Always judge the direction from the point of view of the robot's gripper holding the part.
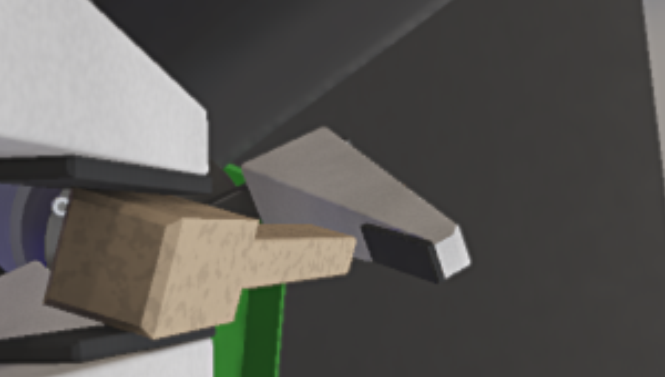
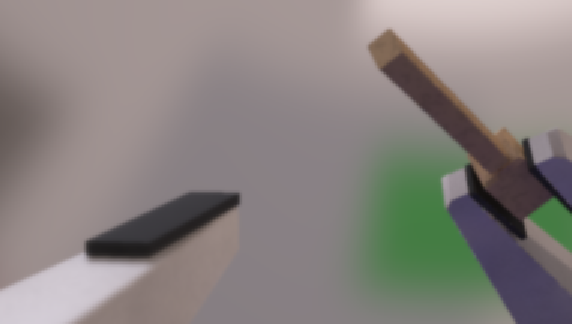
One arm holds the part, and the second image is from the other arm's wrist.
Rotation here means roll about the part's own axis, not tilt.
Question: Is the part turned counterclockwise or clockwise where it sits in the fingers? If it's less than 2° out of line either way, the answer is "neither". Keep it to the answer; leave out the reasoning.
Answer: Clockwise
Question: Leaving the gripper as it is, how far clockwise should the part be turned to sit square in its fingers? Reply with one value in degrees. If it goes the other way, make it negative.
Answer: -17
